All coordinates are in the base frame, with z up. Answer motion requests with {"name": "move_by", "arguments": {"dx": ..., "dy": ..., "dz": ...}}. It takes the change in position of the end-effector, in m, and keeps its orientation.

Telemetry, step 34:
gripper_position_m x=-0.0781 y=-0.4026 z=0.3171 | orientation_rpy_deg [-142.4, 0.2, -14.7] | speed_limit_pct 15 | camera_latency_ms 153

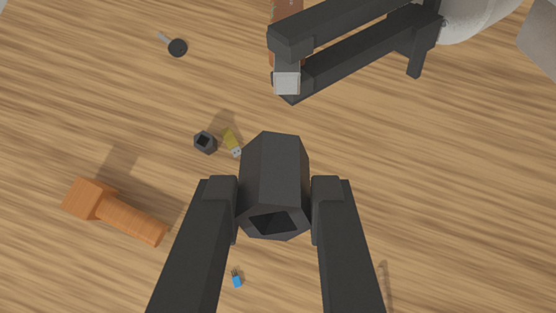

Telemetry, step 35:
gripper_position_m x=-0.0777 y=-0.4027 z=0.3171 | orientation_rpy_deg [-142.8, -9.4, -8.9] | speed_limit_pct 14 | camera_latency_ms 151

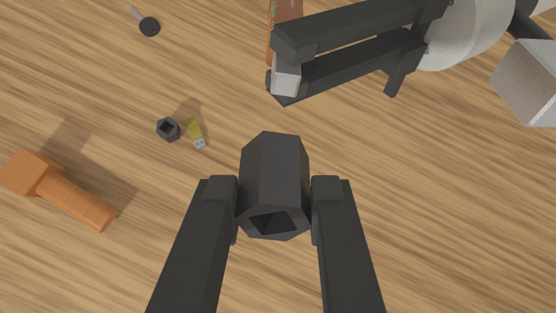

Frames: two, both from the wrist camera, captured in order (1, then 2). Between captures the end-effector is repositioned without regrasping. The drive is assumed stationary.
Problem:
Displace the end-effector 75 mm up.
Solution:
{"name": "move_by", "arguments": {"dx": 0.0000, "dy": 0.0000, "dz": 0.0750}}

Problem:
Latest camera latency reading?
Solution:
151 ms

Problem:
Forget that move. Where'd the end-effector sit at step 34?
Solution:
x=-0.0781 y=-0.4026 z=0.3171
